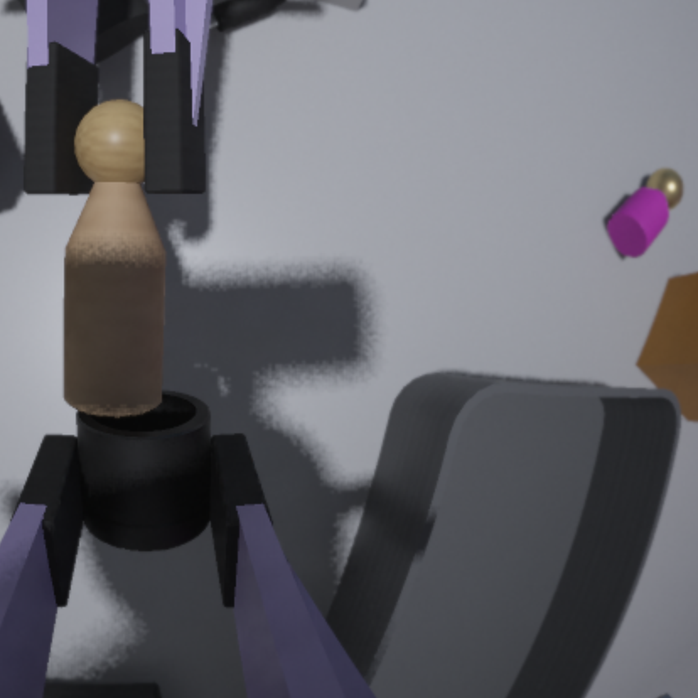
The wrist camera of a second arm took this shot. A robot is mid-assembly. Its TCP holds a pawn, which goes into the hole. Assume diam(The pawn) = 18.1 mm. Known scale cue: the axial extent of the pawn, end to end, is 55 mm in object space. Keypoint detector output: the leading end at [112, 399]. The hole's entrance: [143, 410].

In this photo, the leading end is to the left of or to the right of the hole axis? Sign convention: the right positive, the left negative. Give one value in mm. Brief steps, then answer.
Leading end at [112, 399], hole at [143, 410]
Gap along the axis ≈ 0.5 mm
Pushed straight in, it lands at [112, 402]
Its miss has a component of 30.2 px to the left
Scale that way ≈ 5.55 px/mm
Offset = 30.2 / 5.55 = 5.4 mm
Answer: -5.4

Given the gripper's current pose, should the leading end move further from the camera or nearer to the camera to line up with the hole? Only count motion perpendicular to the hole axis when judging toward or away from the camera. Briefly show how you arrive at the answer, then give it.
Leading end at [112, 399], hole at [143, 410]
Gap along the axis ≈ 0.5 mm
Pushed straight in, it lands at [112, 402]
Its miss has a component of 8.6 px further from the camera
Scale that way ≈ 1.99 px/mm
Offset = 8.6 / 1.99 = 4.3 mm
Answer: Nearer

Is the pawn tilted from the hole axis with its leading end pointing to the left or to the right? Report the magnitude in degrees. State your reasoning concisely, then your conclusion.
Leading end at [112, 399]
50 mm back along its center line: [119, 129]
If it were straight, that would be at [108, 128]
The difference has a component of 11.6 px to the right
At about 5.53 px/mm, that's 11.6 / 5.53 = 2.1 mm
Its rear end leans asin(2.1 / 50) = 2° that way, so its leading end points to the left
Answer: 2° left

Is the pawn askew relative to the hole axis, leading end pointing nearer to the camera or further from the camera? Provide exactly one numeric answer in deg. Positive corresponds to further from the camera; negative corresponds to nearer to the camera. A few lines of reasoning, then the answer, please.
If it were straight, the pawn would be seen about 69° from end-on
It's seen about 70° from end-on
Its rear end leans 70 - 69 = 1° further from the camera, so its leading end points nearer to the camera
Answer: -1
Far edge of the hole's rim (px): [141, 392]
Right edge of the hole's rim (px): [196, 408]
